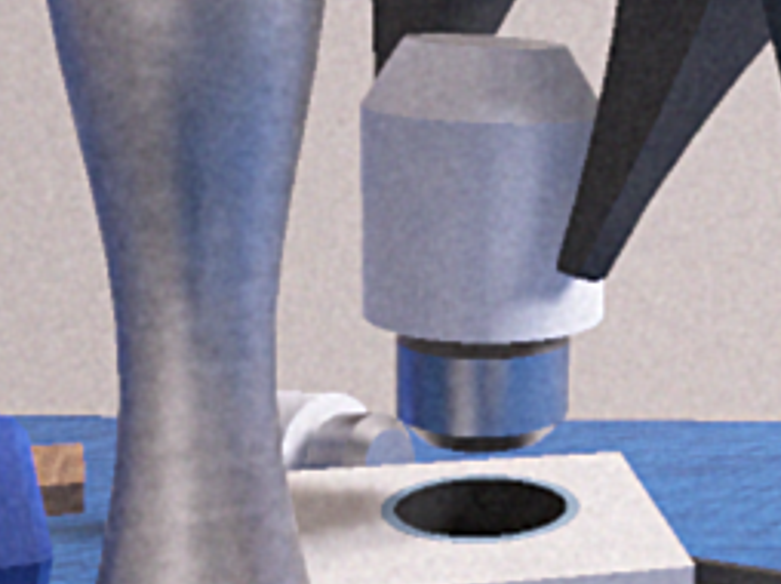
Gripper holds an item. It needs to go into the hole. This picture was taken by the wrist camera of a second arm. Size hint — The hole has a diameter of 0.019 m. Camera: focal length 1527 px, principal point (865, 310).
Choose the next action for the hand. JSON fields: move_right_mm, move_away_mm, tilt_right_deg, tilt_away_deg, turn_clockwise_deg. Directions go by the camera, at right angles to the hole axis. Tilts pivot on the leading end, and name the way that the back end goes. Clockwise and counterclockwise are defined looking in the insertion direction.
{"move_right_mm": 0.0, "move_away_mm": 0.0, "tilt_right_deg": 0, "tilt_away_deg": 0, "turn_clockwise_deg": 0}
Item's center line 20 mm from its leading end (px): (484, 258)
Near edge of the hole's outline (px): (481, 538)
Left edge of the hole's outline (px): (394, 508)
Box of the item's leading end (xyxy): [422, 416, 542, 453]
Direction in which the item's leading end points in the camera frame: [-0.07, 0.97, 0.23]
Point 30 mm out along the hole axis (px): (484, 246)
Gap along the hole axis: 9 mm
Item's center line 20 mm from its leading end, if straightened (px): (484, 258)
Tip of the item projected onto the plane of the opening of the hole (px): (482, 506)
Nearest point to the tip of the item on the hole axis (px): (482, 434)
